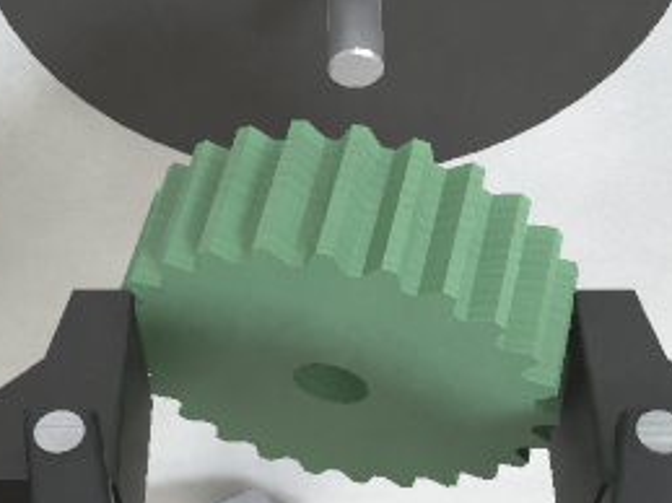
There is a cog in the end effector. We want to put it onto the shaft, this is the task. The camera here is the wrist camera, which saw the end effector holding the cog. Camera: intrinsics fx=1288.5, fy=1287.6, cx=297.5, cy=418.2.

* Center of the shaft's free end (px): [355, 71]
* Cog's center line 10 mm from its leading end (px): [340, 345]
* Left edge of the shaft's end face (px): [331, 72]
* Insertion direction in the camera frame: [0.00, -0.89, 0.46]
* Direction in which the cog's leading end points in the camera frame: [0.24, -0.87, 0.44]
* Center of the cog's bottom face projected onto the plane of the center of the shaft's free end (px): [355, 65]
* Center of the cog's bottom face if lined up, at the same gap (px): [361, 274]
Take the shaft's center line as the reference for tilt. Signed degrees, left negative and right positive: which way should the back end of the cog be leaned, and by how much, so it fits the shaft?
+14°
